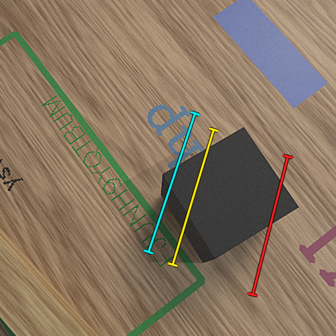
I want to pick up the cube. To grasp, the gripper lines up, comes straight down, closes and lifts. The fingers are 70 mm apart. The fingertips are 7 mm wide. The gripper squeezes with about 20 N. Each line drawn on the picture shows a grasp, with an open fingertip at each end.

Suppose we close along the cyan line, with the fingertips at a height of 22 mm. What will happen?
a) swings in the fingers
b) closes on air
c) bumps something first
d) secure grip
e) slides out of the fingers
e
